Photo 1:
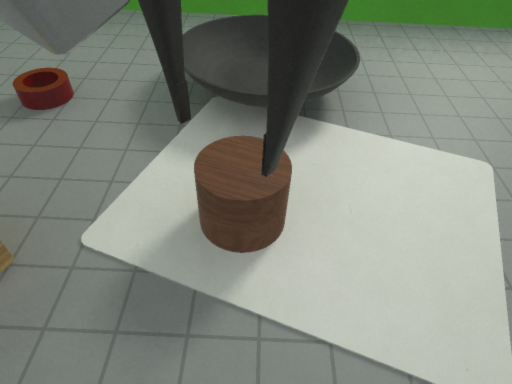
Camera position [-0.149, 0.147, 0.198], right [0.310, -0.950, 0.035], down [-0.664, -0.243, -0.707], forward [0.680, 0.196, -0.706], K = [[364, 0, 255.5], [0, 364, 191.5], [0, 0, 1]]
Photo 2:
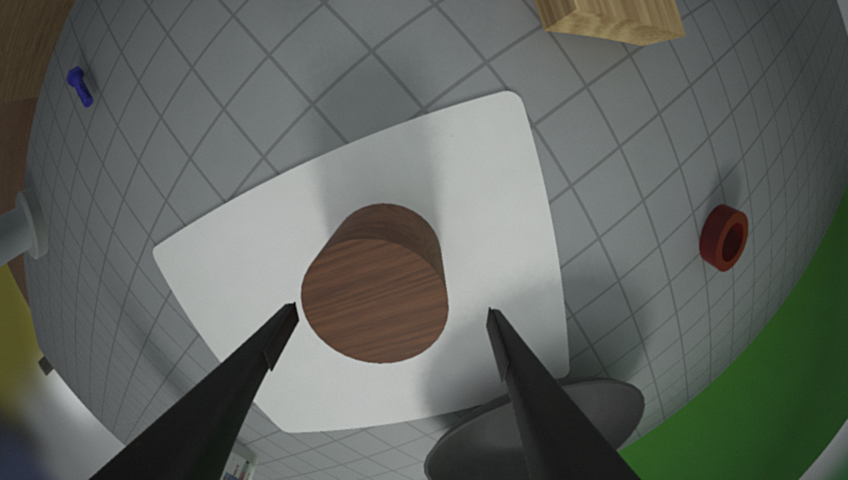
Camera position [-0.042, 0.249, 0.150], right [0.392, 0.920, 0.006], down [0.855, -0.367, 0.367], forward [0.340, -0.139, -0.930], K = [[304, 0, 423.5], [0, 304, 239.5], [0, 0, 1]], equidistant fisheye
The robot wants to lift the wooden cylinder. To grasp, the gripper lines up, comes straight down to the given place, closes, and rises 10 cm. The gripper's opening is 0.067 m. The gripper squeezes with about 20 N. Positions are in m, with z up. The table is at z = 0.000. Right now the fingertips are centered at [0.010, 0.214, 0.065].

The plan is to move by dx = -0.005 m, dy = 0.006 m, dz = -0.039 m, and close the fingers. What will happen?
A finger hits the wooden cylinder on the way in.

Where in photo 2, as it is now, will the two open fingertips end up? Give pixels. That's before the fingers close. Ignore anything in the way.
[332, 250] and [479, 253]
